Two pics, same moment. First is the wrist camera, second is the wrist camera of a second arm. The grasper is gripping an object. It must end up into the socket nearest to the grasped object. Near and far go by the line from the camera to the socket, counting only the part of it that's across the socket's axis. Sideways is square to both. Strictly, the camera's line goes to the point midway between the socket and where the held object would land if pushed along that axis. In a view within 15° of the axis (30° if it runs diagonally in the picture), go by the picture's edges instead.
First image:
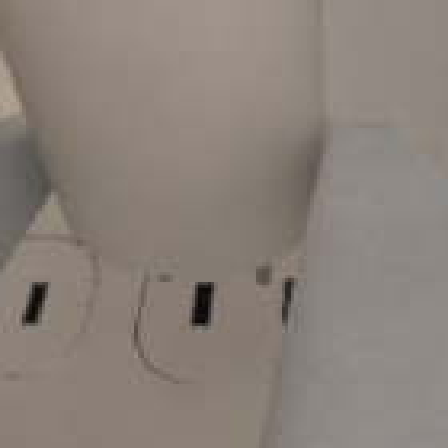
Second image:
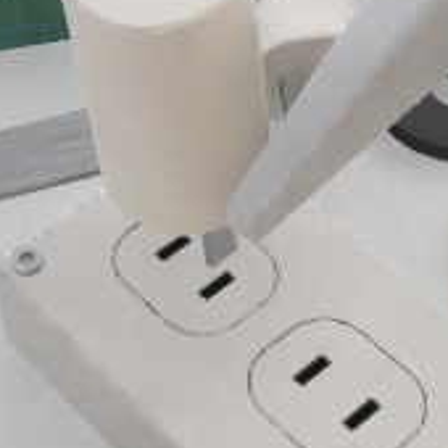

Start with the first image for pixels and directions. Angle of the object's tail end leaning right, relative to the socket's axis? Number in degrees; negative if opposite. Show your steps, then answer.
Tip at [216, 265]
30 mm back along its center line: [179, 95]
If it were straight, that would be at [148, 96]
The difference has a component of 28.9 px right
At about 9.65 px/mm, that's 28.9 / 9.65 = 3.0 mm
Its tail end leans asin(3.0 / 30) = 6° that way, so its tip points left
Answer: +6
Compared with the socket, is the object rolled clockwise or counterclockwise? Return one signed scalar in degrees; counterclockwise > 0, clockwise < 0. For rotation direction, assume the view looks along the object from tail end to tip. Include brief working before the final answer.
Across its tip, its midline runs from [163, 263] to [271, 266]
Matched to the socket, that would run from [163, 263] to [271, 266]
So it's rolled about 0°
Answer: 0
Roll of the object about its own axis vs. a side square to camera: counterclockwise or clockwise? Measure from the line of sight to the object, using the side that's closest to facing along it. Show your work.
Across its tip, its midline runs from [163, 263] to [271, 266]
Square to the camera, that would run from [162, 276] to [270, 253]
So it's rolled about 17° clockwise
Answer: Clockwise
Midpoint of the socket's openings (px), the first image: [247, 302]
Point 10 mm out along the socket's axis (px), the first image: [230, 261]
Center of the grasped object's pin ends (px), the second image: [199, 241]
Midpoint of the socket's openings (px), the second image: [194, 266]
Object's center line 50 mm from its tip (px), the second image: [164, 33]
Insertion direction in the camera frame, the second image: [0.01, 0.68, 0.73]
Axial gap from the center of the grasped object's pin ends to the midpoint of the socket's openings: 9.3 mm
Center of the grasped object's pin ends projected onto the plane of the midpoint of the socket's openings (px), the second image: [202, 271]
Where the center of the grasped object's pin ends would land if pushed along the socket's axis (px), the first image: [233, 303]
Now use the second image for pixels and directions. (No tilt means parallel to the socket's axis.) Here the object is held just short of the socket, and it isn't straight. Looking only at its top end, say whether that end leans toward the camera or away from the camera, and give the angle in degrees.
Away from the camera, 5°
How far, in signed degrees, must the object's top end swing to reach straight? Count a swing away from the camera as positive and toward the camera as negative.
-5°
